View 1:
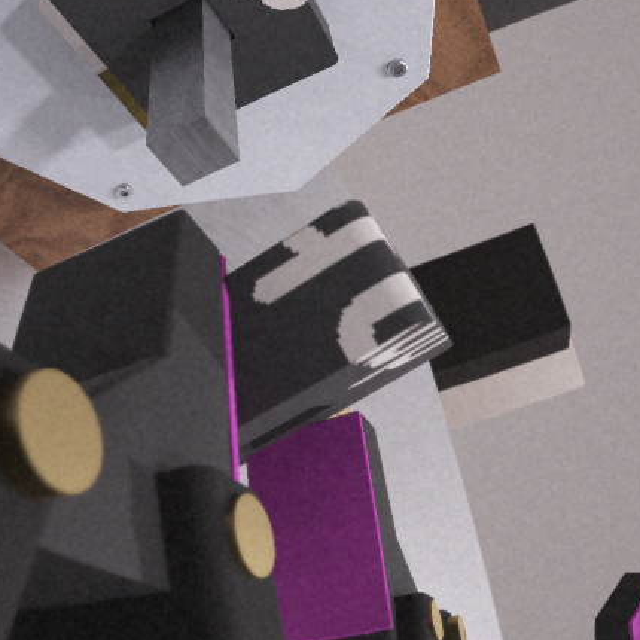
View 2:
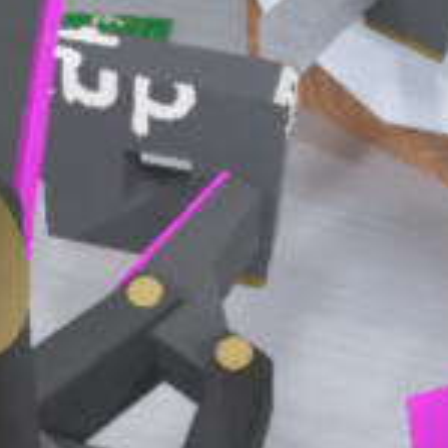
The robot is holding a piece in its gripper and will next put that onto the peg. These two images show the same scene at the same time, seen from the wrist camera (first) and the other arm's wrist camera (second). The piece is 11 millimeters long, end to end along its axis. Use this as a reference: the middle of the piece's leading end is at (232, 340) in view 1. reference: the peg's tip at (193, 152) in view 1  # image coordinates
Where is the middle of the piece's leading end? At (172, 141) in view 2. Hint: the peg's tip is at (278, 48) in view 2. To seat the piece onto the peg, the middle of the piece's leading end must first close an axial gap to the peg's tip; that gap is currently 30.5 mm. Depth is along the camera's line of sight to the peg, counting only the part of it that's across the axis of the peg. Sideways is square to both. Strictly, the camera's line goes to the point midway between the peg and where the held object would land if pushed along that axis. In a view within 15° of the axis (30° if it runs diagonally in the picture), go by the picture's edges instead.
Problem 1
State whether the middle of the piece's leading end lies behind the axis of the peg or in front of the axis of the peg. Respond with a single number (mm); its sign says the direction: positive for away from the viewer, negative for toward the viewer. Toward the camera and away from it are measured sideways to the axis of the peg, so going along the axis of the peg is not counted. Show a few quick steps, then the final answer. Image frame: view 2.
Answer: View 2: leading end at (172, 141), peg at (278, 48)
View 1: leading end at (232, 340), peg at (193, 152)
Let g be the gap along the axis, d the offset away from view 2's camera, and s the offset downward in view 2
s ≈ -1.0 mm
In view 2 it looks 22.9 mm out along the axis: 0.82 g + 0.57 d = 22.9
In view 1 it looks 3.7 mm across the axis (right is positive): -1.0 d - 0.01 s = 3.7
Solving: g = 30.5 mm, d = -3.7 mm
So: -3.7

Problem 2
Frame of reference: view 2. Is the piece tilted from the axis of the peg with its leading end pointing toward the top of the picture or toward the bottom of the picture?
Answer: Up

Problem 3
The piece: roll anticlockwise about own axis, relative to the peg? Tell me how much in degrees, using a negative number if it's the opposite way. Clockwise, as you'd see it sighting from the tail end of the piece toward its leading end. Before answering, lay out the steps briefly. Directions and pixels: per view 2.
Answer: Across its leading end, its midline runs from (62, 120) to (287, 162)
Matched to the peg, that would run from (62, 122) to (287, 160)
So it's rolled about 1° clockwise
So: -1

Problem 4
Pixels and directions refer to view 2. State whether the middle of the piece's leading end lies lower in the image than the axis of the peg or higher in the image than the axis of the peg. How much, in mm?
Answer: 1.0 mm higher

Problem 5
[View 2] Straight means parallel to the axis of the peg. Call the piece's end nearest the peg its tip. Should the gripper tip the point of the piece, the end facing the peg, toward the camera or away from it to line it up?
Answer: Toward the camera

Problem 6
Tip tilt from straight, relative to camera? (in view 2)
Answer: 25° away from the camera.
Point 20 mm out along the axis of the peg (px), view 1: (195, 269)
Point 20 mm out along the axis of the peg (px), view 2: (209, 114)
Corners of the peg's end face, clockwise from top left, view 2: (258, 19), (299, 40), (298, 76), (259, 55)
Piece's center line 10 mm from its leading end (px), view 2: (157, 180)
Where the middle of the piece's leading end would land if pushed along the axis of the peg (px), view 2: (283, 36)
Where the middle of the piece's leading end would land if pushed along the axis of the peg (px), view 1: (221, 146)
